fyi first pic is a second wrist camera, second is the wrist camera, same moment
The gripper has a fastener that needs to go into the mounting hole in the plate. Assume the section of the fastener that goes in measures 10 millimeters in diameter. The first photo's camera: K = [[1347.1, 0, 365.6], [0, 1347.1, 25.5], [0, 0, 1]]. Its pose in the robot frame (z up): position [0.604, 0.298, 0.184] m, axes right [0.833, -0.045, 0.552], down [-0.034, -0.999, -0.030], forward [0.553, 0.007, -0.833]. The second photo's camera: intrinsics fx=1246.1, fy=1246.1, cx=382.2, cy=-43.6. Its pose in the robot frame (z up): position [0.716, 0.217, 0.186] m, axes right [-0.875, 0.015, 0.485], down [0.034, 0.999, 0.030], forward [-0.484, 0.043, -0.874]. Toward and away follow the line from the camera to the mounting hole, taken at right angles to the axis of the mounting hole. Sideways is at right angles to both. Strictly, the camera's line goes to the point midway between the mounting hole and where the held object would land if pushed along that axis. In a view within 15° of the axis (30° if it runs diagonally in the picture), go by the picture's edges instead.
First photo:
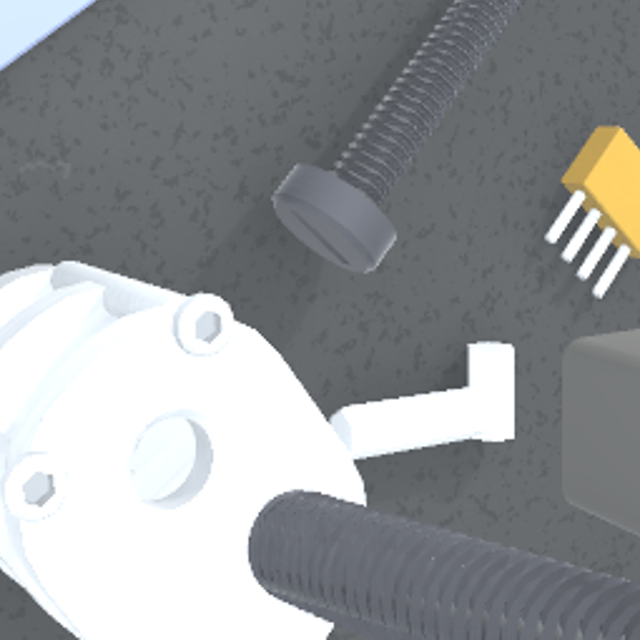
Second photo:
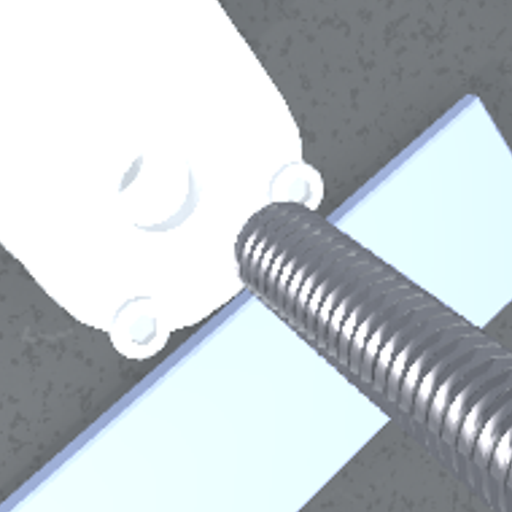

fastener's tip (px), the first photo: (292, 543)
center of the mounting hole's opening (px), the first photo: (177, 466)
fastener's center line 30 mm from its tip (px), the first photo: (479, 609)
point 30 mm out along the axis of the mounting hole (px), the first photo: (317, 544)
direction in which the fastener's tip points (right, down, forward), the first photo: [-0.51, 0.16, 0.85]
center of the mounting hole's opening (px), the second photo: (164, 192)
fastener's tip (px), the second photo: (275, 246)
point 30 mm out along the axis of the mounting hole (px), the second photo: (267, 252)
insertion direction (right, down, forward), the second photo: [-0.48, -0.03, 0.87]
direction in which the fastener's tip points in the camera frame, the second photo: [-0.52, -0.16, 0.84]
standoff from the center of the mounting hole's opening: 28.3 mm
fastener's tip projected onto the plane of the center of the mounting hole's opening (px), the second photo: (178, 190)
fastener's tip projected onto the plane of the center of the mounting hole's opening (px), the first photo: (163, 469)
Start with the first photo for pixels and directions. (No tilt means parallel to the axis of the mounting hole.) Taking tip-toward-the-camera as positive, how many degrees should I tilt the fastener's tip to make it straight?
6 degrees
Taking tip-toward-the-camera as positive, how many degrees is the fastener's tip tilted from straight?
-6 degrees
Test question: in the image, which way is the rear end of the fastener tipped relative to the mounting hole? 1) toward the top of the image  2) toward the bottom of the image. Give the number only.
1
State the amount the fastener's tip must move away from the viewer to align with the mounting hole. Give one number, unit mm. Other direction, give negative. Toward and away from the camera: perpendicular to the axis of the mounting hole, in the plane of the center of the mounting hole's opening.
1.4
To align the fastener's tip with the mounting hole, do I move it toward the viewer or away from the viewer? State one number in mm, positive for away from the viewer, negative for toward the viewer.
1.4
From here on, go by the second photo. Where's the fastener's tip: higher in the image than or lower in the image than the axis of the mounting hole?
higher
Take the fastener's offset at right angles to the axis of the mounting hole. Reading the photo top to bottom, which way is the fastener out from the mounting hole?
Toward the top
